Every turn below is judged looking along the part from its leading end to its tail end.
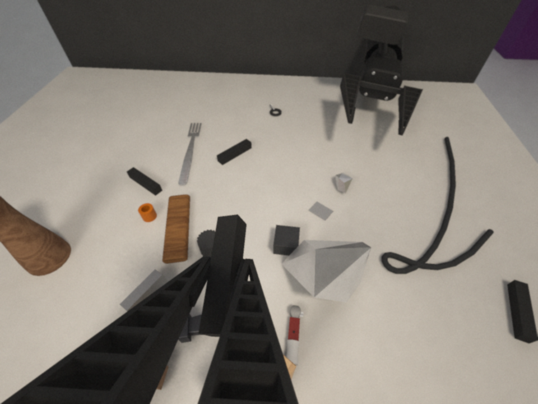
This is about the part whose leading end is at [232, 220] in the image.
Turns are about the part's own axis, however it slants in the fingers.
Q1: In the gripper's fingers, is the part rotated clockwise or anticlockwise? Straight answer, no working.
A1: Clockwise
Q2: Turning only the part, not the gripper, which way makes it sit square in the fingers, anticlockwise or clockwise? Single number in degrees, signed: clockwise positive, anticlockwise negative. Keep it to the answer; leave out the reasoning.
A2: -19
